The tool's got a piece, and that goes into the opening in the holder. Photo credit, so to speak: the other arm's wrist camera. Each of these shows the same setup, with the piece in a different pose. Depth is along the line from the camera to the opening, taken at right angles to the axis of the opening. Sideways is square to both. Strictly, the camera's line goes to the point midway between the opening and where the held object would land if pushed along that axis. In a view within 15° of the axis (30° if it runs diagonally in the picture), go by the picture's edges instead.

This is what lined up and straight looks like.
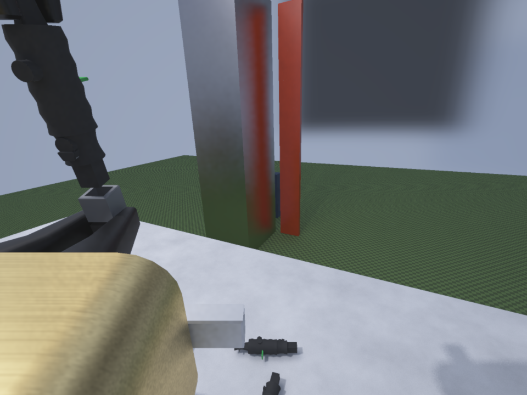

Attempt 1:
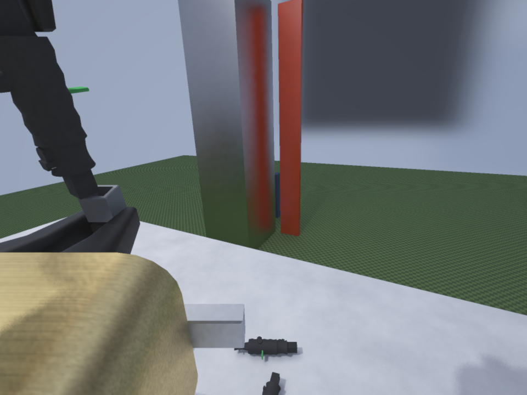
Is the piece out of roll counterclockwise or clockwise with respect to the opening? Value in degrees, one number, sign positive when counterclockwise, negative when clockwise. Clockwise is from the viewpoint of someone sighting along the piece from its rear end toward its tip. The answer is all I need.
-32
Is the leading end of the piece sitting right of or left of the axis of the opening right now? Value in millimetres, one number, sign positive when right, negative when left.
-5
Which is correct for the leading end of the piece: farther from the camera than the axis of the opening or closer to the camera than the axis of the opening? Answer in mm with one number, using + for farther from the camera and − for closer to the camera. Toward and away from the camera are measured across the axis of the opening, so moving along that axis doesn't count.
0
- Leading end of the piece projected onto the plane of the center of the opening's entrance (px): (86, 195)
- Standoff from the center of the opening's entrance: 1 mm

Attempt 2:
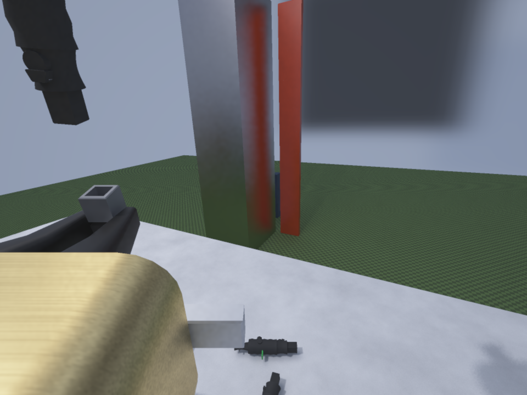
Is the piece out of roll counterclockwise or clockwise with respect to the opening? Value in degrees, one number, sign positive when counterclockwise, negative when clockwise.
0
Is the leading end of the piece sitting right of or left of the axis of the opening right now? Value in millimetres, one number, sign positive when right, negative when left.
0
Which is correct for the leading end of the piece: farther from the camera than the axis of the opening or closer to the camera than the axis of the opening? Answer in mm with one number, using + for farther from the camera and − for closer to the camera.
-2
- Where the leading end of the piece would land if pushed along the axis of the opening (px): (100, 193)
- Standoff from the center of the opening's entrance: 30 mm

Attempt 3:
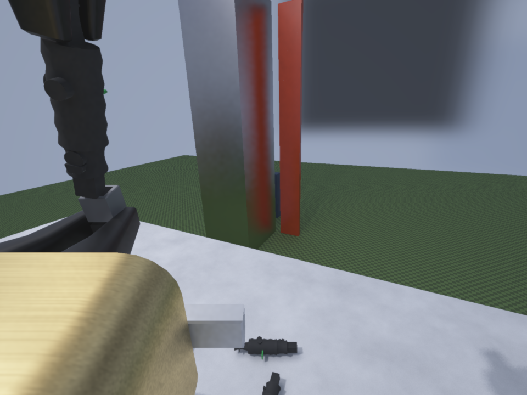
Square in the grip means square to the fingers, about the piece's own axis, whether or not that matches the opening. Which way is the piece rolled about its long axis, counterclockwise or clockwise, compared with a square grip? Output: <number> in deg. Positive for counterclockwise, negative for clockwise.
+3
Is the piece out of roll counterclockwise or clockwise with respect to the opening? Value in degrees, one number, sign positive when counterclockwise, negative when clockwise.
+3
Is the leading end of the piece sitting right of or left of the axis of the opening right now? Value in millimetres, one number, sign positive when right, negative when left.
-3
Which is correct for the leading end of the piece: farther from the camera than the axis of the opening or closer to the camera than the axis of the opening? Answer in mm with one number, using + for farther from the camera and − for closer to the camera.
-2
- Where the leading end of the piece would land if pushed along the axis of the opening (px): (92, 195)
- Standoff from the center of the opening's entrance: 1 mm

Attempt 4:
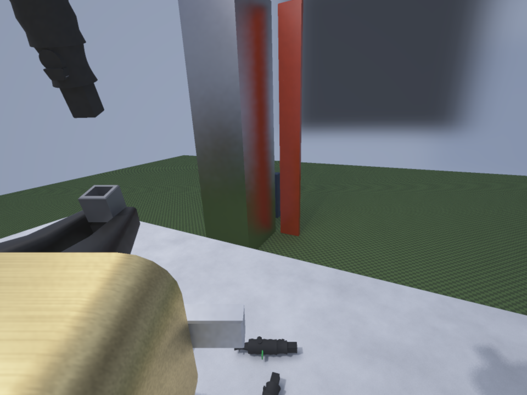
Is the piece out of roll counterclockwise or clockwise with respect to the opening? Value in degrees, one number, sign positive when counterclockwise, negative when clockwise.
+4
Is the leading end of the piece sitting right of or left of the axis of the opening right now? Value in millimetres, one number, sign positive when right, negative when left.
+6
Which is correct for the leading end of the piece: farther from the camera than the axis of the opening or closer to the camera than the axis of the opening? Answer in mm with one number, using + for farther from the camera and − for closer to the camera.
+1
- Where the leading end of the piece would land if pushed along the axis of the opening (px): (115, 185)
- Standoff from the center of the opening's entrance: 31 mm

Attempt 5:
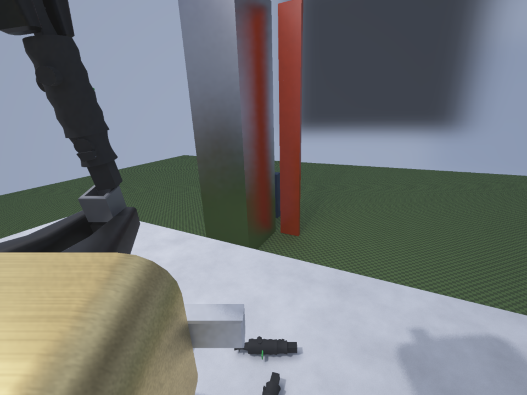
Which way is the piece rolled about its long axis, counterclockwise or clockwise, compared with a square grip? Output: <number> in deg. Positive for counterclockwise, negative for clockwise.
+9
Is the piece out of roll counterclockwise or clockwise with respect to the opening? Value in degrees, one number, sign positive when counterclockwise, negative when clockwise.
+10
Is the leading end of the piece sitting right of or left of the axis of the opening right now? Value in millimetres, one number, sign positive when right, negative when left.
+5
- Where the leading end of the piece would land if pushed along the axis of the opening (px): (111, 188)
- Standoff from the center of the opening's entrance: 1 mm

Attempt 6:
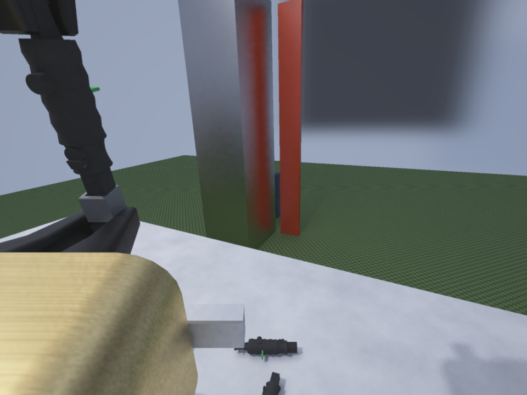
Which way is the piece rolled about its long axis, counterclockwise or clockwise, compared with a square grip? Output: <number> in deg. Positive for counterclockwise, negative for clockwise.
+2
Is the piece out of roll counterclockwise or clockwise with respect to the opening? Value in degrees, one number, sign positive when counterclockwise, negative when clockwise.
-2
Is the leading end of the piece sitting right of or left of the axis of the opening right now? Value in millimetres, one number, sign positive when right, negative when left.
+1
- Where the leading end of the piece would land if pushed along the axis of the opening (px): (102, 191)
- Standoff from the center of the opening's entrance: 0 mm
